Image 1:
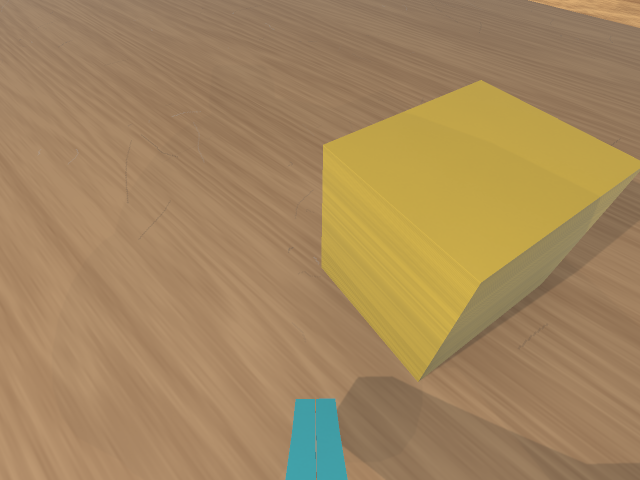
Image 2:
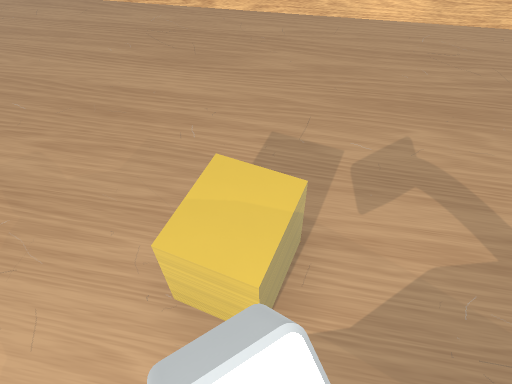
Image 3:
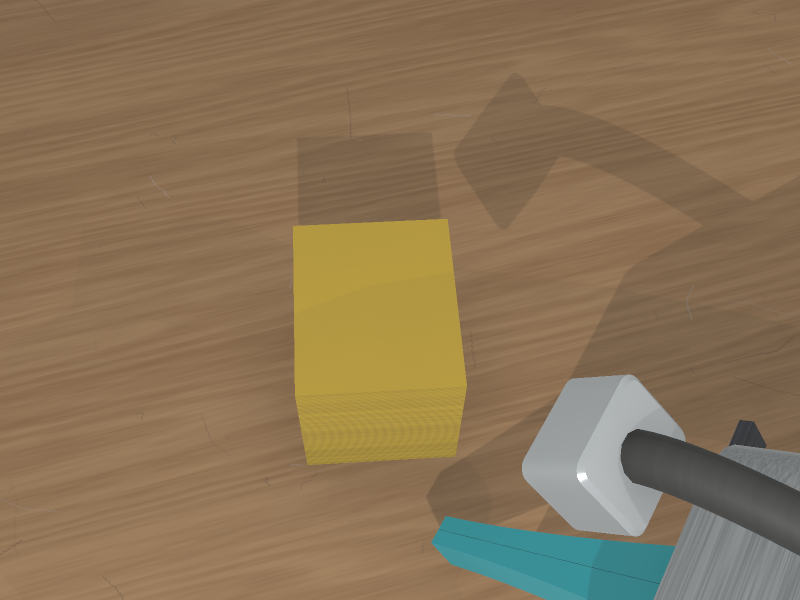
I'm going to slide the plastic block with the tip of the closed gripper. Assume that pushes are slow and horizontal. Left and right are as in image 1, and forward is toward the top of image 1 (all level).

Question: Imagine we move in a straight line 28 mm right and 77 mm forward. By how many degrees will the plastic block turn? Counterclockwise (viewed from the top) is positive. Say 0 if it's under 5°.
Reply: -30
